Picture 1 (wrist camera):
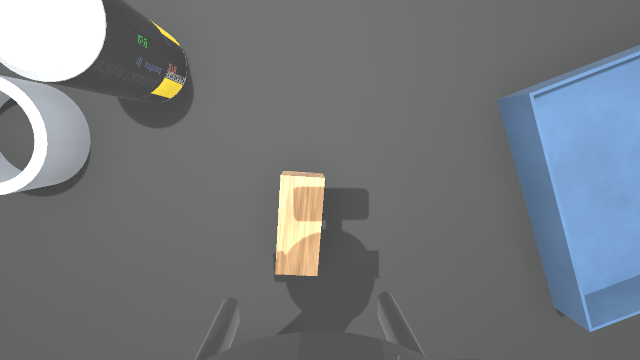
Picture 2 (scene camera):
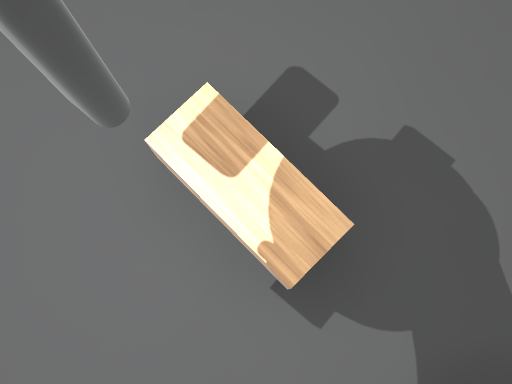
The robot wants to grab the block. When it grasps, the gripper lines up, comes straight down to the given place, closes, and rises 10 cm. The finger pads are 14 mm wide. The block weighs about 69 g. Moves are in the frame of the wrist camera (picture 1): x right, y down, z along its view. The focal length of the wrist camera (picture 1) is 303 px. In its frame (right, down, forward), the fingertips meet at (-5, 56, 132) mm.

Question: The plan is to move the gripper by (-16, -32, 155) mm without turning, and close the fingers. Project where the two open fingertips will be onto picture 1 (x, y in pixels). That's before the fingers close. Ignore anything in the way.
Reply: (266, 206) and (330, 204)

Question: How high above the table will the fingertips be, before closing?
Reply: 15 mm

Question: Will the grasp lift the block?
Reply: Yes
